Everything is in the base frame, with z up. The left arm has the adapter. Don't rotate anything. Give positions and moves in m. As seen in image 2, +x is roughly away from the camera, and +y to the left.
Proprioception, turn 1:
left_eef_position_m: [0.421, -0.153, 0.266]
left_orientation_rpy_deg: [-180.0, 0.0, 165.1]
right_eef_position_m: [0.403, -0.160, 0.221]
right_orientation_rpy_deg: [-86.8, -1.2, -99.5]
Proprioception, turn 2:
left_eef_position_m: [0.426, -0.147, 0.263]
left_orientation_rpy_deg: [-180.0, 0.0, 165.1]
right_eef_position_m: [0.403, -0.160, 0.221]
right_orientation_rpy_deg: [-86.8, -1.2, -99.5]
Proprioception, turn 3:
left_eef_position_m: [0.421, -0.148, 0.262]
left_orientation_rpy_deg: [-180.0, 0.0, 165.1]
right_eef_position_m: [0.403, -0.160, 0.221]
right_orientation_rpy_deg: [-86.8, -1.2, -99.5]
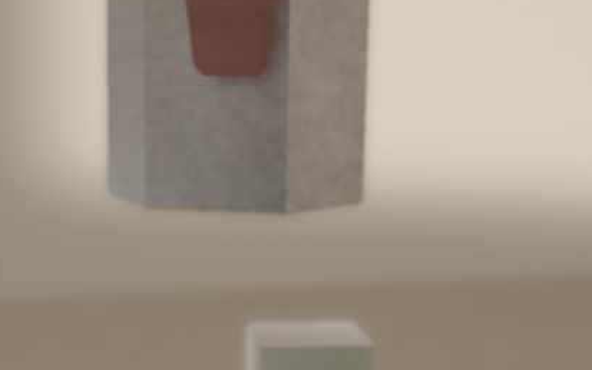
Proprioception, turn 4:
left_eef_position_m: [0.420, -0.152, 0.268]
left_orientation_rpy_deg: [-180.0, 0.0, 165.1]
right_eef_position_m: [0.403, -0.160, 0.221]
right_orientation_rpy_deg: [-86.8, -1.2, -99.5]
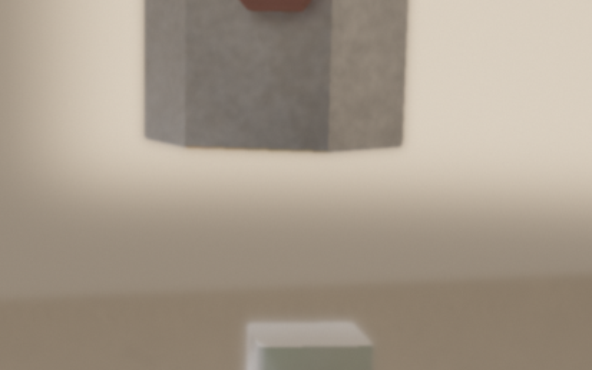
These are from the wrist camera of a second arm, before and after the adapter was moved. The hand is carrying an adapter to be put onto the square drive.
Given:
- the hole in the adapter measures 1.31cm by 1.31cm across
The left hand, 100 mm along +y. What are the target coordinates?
[0.420, -0.052, 0.268]
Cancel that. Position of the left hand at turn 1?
[0.421, -0.153, 0.266]
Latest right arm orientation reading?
[-86.8, -1.2, -99.5]
